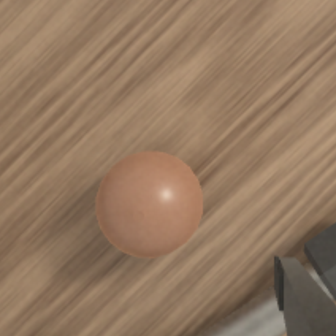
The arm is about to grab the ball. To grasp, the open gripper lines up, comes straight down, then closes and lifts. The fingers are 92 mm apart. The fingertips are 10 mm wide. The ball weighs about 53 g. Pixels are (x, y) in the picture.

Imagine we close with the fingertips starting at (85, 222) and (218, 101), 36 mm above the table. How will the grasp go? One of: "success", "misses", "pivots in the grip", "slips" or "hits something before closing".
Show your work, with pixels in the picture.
Way in: clear.
The fingers overlap it by 17 mm from their tips.
They meet a corner or a slope.
That's too steep for friction to hold.
Answer: slips
